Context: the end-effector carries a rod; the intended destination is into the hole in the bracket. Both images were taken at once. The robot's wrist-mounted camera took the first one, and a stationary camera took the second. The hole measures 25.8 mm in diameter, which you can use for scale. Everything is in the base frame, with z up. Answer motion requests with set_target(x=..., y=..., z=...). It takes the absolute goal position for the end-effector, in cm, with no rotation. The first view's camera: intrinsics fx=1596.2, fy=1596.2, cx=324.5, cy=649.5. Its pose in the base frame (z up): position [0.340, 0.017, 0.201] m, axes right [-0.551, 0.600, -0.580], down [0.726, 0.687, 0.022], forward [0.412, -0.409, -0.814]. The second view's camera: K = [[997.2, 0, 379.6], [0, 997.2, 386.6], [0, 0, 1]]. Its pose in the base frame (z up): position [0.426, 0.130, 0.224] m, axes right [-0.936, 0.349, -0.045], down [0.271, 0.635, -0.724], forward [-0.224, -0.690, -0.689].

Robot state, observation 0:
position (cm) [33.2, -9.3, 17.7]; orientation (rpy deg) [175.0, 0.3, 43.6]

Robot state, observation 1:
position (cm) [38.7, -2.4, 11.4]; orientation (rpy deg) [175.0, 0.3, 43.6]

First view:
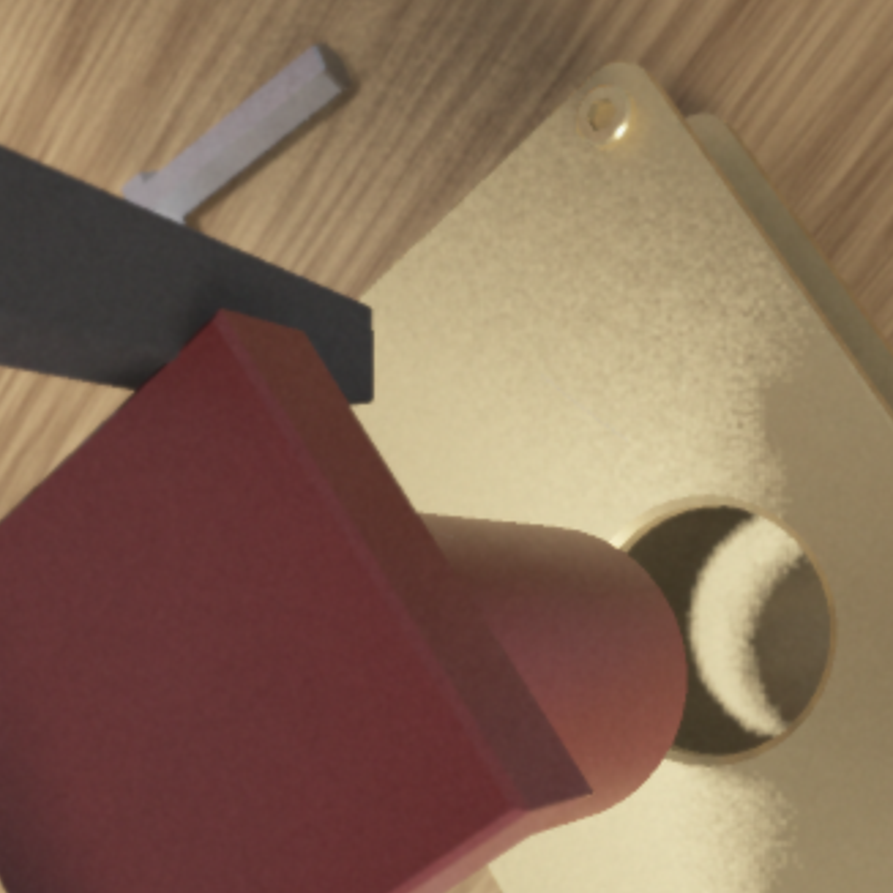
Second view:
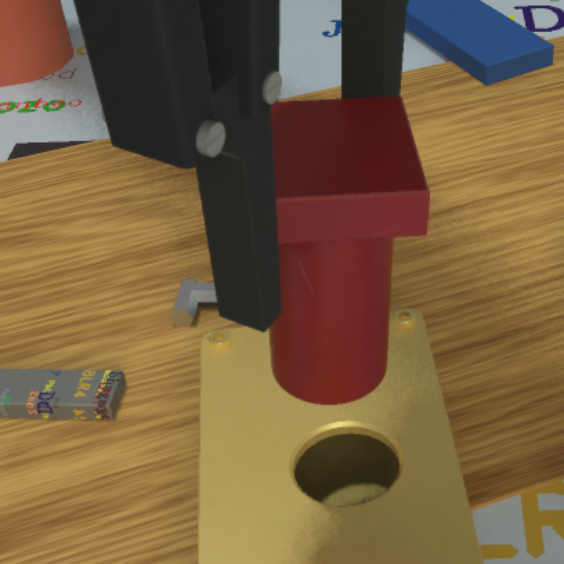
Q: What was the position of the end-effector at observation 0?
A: [33.2, -9.3, 17.7]

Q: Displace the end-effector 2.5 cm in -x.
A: set_target(x=36.2, y=-2.4, z=11.4)

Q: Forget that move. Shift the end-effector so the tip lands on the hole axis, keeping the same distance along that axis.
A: set_target(x=38.5, y=-2.6, z=11.4)
